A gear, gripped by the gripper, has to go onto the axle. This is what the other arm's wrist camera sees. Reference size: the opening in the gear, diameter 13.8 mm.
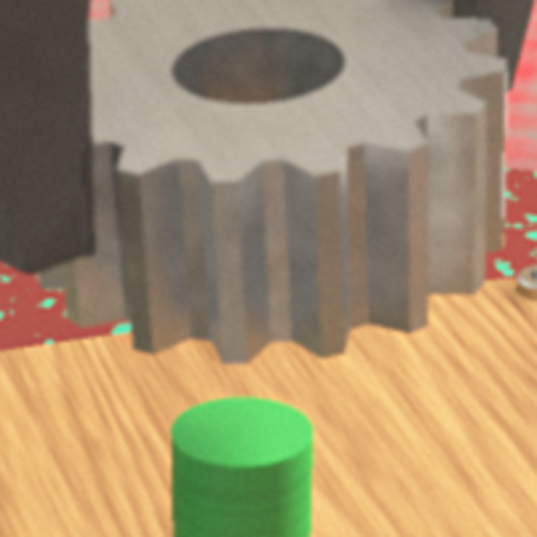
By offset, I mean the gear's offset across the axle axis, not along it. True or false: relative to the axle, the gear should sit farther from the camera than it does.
True

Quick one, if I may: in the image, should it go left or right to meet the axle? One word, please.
left

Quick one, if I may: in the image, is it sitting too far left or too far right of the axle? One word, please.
right

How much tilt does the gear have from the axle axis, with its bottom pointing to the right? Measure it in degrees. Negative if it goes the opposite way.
+3

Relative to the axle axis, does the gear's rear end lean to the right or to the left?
Left

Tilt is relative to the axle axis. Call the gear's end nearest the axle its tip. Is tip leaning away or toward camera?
away
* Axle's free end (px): (241, 430)
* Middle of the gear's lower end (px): (266, 240)
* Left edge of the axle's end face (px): (170, 430)
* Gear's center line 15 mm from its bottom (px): (258, 73)
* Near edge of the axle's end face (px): (241, 466)
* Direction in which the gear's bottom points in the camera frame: [0.09, 0.79, 0.61]
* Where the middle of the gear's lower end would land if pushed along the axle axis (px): (264, 445)
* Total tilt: 5°
